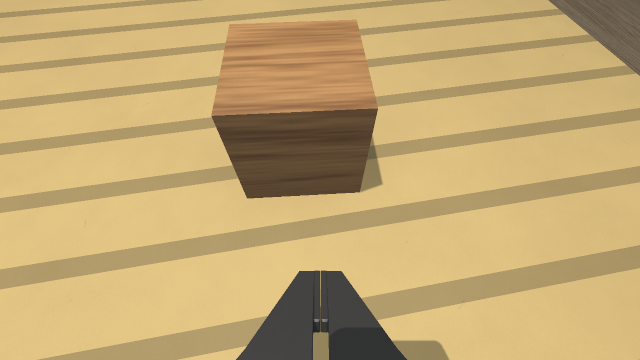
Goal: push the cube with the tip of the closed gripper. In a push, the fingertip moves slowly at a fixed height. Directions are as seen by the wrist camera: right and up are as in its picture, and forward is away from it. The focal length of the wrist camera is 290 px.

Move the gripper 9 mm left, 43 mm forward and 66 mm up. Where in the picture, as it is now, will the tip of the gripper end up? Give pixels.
(301, 114)

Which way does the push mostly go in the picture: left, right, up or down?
up

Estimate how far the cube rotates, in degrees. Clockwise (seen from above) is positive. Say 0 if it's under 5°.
0
